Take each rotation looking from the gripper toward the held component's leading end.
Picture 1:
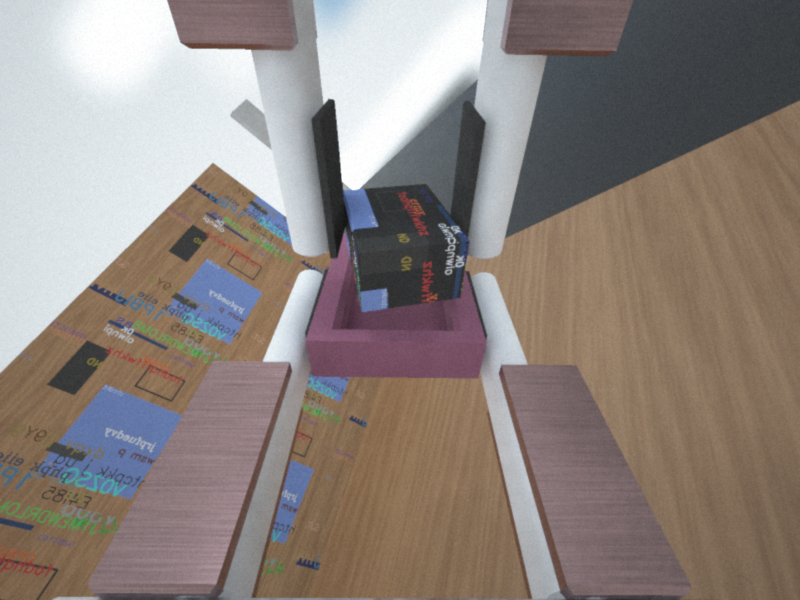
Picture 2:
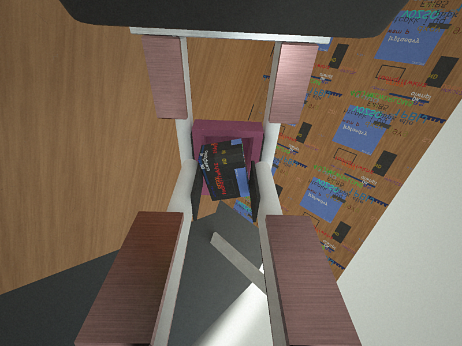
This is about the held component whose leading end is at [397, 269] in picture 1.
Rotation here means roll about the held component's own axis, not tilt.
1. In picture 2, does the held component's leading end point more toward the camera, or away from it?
Away
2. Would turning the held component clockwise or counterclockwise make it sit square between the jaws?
Clockwise
